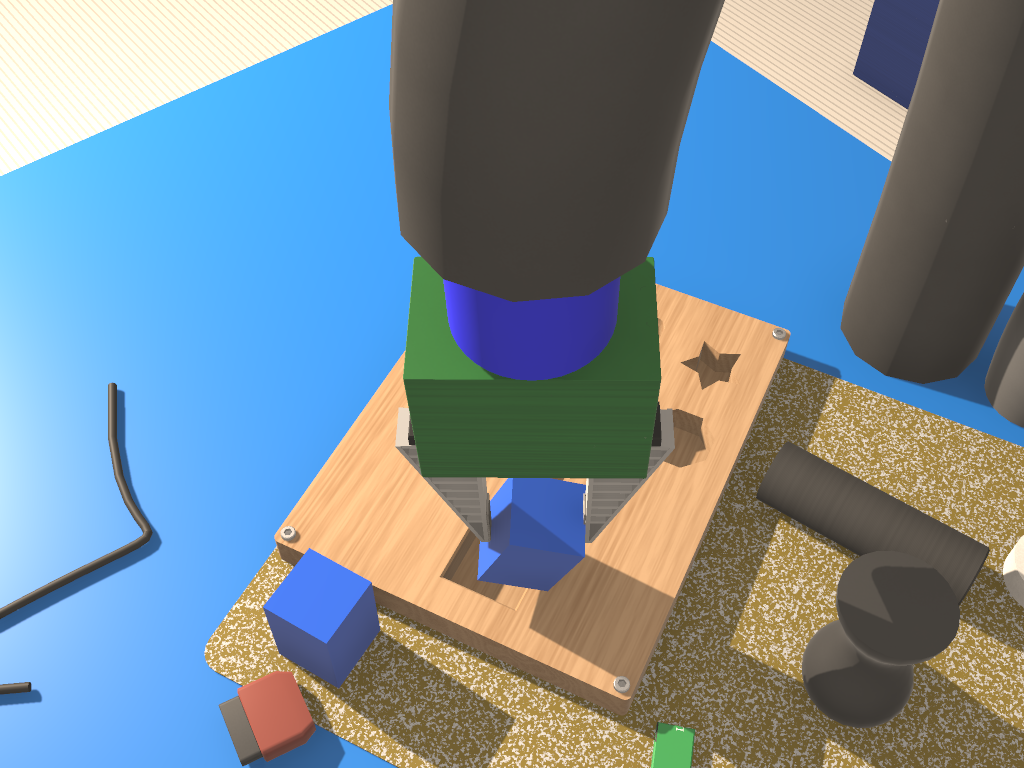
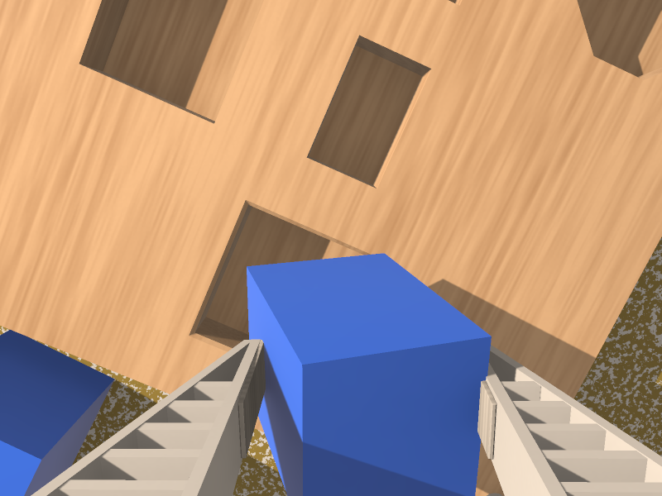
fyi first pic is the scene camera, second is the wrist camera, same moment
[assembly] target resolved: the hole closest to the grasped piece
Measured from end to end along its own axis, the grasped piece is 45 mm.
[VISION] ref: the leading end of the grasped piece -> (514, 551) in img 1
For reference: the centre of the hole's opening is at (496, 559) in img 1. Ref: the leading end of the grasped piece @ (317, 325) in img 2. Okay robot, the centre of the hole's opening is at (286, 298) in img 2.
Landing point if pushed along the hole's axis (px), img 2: (318, 309)
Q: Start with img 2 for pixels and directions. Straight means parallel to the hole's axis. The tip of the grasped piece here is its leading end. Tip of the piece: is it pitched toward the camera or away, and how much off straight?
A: Toward, 5°
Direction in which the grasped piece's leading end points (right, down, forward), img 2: [-0.31, -0.30, 0.90]
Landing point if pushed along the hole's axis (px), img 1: (514, 566)
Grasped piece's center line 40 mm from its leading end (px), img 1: (544, 518)
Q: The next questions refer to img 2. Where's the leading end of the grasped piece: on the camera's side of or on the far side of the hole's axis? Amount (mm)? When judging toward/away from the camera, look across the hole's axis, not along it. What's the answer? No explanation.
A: Far side, 1.4 mm
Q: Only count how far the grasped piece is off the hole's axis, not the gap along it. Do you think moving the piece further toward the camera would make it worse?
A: No
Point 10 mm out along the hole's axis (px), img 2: (283, 309)
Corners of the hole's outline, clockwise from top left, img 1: (479, 514), (549, 544), (515, 608), (442, 576)
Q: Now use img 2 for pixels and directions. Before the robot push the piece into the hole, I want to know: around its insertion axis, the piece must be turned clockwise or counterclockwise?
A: Clockwise
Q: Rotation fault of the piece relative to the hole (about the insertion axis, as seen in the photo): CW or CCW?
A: CCW
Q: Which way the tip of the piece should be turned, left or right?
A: It should be turned to the right.
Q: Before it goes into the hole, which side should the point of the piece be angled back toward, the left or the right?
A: It should be angled back toward the right.
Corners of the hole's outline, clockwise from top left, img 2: (247, 205), (381, 263), (323, 387), (193, 333)
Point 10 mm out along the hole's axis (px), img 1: (496, 548)
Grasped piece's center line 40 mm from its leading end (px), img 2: (385, 421)
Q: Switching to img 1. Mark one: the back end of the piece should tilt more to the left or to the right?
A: left
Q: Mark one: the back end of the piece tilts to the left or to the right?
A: right
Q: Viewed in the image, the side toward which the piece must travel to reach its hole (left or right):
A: Left
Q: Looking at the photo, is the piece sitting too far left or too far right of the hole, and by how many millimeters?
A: Too far right, 8.0 mm
